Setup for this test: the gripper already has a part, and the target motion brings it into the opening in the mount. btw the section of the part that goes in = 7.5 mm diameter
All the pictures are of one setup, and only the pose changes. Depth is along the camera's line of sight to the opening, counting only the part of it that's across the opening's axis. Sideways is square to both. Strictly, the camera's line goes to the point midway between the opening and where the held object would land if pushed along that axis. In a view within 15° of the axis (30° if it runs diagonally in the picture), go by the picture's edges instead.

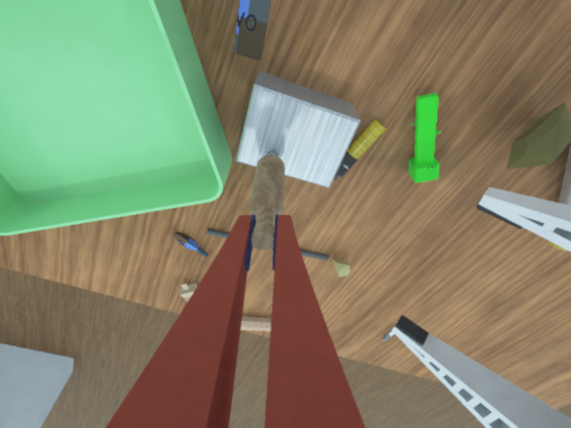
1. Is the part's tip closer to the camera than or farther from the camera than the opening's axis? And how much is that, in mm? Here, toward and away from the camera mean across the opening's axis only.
0 mm

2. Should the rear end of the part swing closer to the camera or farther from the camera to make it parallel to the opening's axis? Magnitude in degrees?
0 degrees

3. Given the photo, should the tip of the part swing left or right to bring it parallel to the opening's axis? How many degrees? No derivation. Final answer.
0 degrees

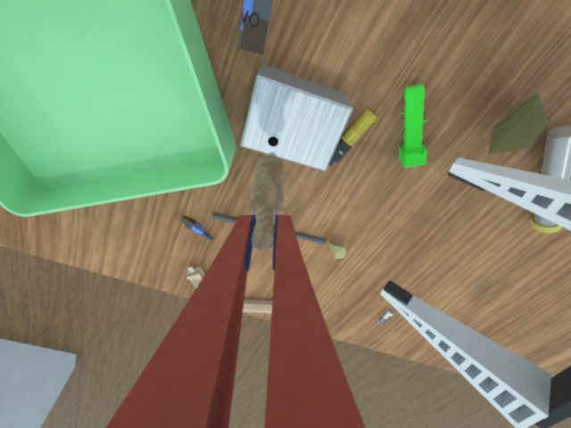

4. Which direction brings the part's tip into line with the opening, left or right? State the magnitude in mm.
0 mm

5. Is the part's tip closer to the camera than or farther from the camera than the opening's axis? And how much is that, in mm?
0 mm

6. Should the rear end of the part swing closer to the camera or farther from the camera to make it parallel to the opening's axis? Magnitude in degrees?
0 degrees

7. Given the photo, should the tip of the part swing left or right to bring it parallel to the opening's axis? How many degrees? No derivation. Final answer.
0 degrees

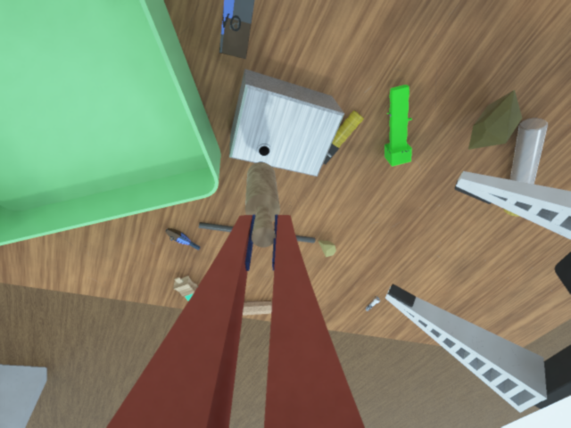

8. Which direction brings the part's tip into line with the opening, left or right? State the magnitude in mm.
4 mm right

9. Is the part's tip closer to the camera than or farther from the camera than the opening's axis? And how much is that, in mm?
3 mm farther

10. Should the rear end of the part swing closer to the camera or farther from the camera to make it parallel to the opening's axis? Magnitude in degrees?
9 degrees farther

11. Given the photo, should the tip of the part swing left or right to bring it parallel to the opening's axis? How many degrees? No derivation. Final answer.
1 degree left

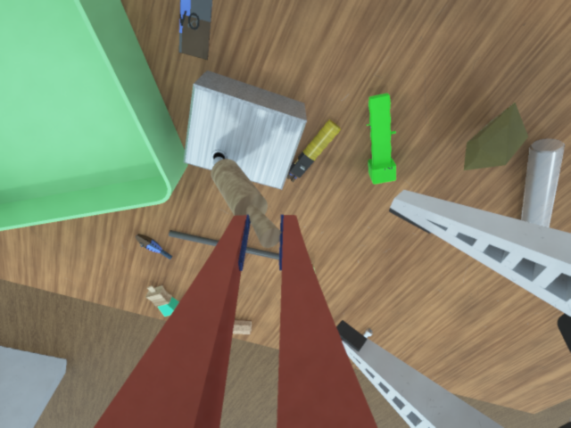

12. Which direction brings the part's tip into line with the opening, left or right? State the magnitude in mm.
1 mm left

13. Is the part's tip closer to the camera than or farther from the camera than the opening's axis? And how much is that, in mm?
1 mm farther

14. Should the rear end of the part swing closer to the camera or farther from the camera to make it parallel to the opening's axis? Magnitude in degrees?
13 degrees farther

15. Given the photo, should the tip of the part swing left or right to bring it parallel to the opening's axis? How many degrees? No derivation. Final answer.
23 degrees right

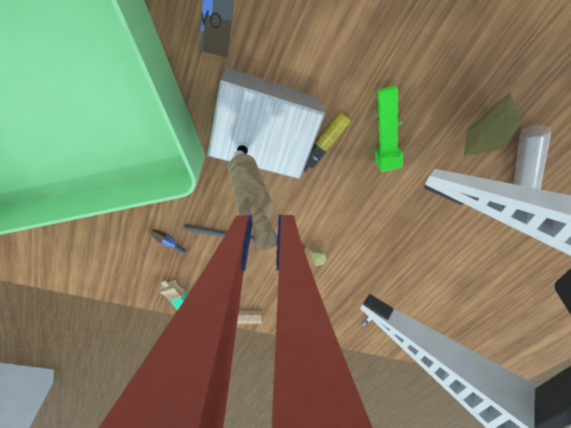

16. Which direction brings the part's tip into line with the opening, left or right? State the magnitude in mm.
2 mm right

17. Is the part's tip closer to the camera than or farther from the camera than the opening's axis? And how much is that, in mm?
2 mm closer

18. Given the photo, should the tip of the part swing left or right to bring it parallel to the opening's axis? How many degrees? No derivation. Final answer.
12 degrees right

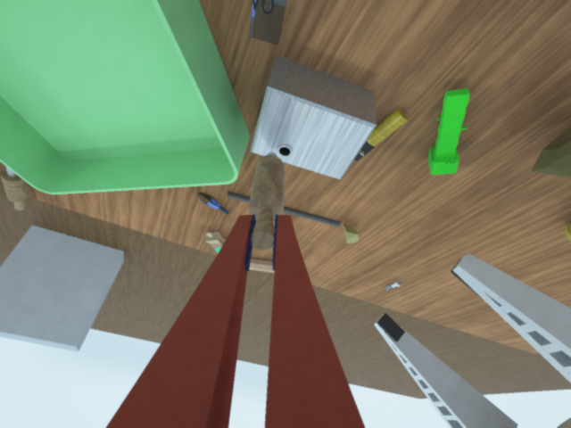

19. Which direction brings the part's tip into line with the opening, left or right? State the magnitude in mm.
8 mm right

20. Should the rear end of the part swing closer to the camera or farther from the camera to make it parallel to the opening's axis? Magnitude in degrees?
18 degrees farther

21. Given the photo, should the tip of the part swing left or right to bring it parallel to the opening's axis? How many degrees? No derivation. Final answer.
3 degrees right

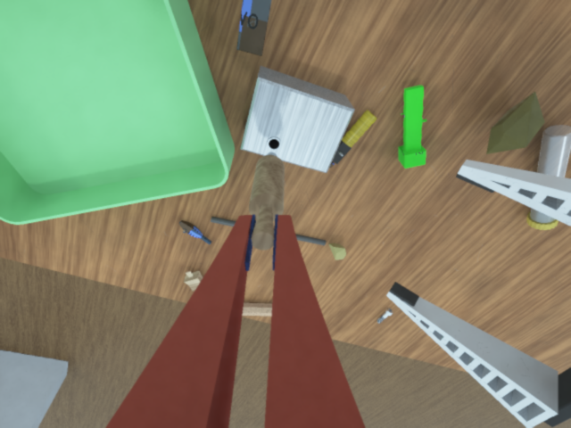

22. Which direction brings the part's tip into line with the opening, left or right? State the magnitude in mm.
2 mm right

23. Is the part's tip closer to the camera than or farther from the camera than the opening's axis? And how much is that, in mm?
1 mm closer

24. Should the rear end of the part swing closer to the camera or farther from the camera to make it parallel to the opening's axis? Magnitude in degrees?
0 degrees

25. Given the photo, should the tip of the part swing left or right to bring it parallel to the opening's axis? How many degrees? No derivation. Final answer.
2 degrees left

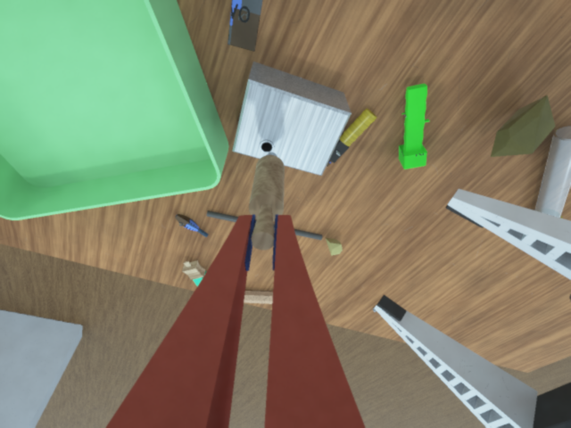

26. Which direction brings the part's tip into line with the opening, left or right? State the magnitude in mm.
4 mm left

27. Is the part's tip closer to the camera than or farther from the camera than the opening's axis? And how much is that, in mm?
1 mm closer

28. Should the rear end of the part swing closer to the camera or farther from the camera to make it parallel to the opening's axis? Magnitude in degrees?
6 degrees farther

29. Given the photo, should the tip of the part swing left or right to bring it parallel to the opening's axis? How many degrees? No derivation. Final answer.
1 degree left
